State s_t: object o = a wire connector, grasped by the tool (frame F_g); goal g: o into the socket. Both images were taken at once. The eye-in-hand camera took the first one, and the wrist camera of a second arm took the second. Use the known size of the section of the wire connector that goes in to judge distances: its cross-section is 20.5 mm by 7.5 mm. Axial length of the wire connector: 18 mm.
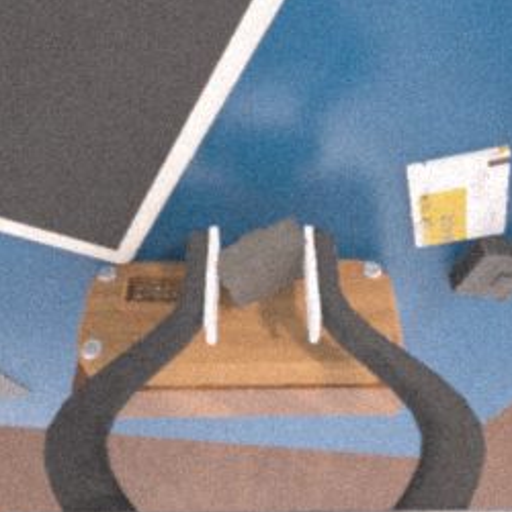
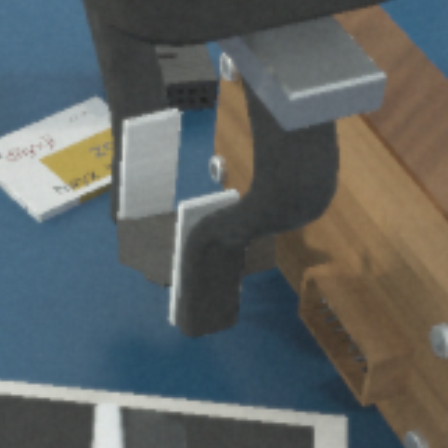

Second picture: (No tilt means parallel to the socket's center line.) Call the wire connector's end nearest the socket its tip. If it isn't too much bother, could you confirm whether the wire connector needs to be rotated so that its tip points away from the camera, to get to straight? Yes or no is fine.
No

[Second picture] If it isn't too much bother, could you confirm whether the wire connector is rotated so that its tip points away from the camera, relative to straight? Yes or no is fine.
Yes

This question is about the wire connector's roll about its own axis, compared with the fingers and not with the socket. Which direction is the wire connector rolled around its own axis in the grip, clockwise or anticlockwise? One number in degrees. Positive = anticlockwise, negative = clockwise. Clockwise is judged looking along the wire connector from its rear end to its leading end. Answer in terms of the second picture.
25

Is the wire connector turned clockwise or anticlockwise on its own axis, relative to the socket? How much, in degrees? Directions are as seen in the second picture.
Anticlockwise, 24°

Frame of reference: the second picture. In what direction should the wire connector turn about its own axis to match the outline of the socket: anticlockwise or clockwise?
Clockwise

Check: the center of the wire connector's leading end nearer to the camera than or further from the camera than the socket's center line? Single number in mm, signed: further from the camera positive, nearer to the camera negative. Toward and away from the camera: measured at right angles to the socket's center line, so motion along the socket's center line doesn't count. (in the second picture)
18.0

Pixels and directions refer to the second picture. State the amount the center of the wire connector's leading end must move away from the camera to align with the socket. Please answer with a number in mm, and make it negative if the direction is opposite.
-18.0
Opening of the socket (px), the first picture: (166, 288)
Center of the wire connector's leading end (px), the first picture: (267, 281)
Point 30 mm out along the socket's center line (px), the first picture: (148, 215)
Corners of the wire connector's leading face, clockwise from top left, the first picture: (226, 287), (296, 253), (309, 276), (238, 311)
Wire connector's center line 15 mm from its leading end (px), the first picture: (260, 255)
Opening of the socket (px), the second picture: (334, 336)
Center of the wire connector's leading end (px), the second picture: (240, 235)
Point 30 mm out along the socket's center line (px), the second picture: (165, 381)
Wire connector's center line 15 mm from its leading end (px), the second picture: (168, 251)
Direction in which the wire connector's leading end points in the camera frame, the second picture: [0.89, -0.21, 0.40]
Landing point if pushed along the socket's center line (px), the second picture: (261, 230)
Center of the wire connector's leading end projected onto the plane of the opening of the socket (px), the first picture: (267, 290)

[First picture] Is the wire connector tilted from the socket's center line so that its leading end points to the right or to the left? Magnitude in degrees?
Right, 9°

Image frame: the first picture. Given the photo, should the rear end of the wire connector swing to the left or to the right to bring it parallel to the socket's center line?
Right

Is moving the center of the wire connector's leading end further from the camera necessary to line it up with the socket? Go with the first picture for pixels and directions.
Yes
